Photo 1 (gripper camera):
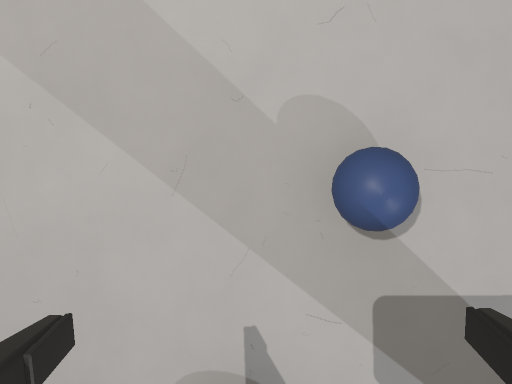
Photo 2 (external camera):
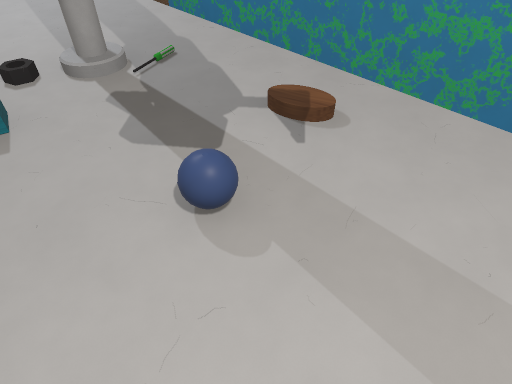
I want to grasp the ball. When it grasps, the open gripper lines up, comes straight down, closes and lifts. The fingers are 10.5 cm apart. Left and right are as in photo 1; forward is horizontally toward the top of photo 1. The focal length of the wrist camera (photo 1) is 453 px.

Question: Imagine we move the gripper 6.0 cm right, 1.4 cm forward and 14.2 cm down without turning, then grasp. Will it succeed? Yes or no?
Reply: Yes

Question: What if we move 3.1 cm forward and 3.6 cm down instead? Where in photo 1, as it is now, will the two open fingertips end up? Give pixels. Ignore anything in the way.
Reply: (112, 193) and (424, 187)
